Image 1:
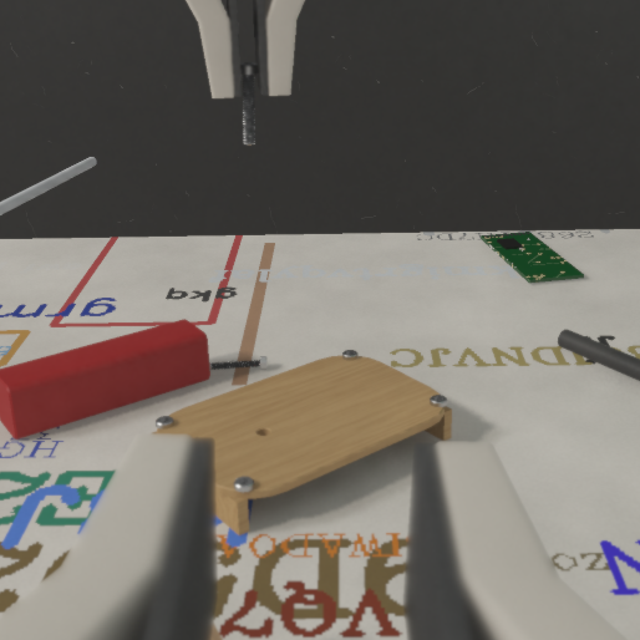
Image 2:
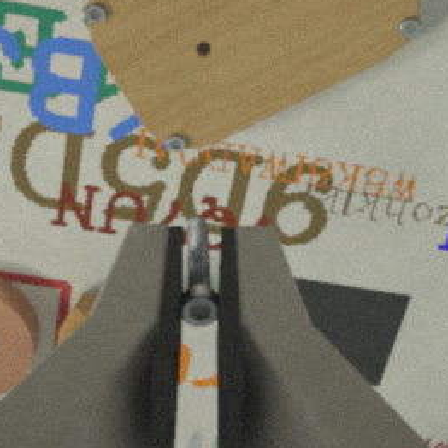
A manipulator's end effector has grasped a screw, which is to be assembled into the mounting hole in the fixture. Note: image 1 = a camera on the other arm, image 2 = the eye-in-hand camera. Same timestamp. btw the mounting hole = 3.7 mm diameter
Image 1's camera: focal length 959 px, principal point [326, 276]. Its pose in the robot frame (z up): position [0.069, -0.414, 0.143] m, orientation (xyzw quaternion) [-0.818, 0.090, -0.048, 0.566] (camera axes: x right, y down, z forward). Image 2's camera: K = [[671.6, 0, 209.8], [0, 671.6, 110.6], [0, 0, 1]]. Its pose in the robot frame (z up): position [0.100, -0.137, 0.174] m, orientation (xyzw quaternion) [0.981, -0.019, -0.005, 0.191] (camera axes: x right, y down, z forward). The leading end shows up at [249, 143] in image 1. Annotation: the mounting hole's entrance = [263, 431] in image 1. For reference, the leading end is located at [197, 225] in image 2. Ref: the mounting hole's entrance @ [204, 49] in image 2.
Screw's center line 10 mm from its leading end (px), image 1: [248, 101]
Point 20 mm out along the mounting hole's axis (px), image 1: [260, 365]
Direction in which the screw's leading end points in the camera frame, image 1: [-0.01, 0.94, 0.35]
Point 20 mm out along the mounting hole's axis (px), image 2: [203, 75]
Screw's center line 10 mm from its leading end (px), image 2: [198, 266]
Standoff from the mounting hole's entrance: 79.9 mm
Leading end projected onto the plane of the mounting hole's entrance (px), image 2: [204, 56]
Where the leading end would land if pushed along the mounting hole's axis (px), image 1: [264, 435]

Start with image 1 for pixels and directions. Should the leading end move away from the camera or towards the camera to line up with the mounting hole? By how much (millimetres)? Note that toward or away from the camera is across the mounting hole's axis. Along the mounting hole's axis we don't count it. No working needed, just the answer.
1.9 mm away

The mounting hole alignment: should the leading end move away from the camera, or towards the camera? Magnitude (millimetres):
1.9 mm away

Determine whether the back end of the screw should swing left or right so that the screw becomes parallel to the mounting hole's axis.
Left

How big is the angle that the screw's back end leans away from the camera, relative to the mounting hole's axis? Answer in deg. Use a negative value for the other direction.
0

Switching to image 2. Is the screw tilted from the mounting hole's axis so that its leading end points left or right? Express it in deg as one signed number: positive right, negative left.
-2

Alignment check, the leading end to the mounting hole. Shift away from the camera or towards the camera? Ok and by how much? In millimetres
1.9 mm towards

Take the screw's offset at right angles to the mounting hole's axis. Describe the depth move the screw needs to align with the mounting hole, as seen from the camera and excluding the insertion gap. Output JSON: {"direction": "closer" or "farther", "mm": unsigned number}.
{"direction": "closer", "mm": 1.9}
